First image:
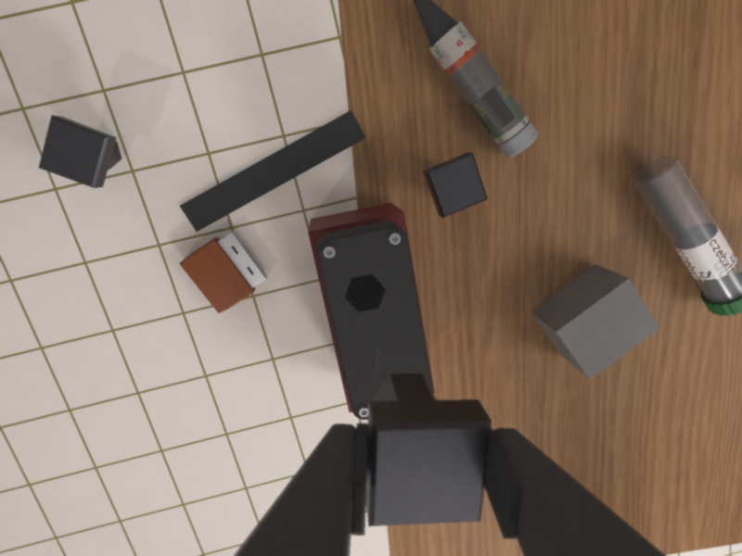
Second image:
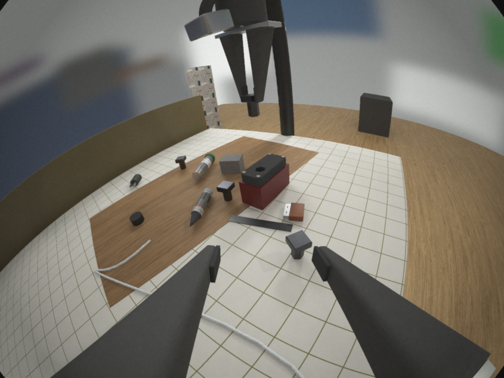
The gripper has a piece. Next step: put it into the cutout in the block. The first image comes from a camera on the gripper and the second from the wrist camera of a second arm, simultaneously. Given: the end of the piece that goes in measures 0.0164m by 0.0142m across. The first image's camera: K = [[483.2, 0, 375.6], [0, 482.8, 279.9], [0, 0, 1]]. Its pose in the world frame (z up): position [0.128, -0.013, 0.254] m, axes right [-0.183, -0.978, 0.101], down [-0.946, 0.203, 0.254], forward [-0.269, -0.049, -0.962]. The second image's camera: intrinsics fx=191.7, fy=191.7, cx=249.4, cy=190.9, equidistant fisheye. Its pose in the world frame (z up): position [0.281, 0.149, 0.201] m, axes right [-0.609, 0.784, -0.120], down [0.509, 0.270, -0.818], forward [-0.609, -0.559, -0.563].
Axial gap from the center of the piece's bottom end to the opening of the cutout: 86 mm
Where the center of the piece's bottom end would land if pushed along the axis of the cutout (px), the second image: (260, 167)
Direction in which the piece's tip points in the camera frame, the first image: [-0.10, -0.25, 0.96]

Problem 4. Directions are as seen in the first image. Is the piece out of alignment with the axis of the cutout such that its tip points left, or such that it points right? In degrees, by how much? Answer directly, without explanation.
0 degrees

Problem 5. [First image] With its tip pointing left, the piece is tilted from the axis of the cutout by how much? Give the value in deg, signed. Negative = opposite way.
0
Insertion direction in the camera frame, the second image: [0.12, 0.82, 0.56]

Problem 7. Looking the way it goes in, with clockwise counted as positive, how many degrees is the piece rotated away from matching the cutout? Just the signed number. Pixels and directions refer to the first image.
+13

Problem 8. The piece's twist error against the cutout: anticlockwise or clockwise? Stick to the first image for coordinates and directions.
The twist error is clockwise.
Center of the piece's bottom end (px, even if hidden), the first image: (403, 397)
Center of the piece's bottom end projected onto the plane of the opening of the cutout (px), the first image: (372, 299)

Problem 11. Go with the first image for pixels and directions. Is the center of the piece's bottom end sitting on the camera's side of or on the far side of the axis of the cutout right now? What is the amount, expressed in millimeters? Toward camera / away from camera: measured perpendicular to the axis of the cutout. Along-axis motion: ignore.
4 mm to the far side
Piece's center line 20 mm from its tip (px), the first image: (418, 441)
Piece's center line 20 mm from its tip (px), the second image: (252, 102)

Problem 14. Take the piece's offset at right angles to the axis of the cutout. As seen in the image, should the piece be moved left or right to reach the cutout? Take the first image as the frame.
Left

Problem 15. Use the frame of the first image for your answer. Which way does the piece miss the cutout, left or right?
right
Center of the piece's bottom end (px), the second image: (254, 116)
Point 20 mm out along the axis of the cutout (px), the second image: (258, 157)
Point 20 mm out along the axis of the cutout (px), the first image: (369, 307)
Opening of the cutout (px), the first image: (365, 293)
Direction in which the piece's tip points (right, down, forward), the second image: [0.12, 0.82, 0.56]
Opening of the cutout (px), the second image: (260, 169)
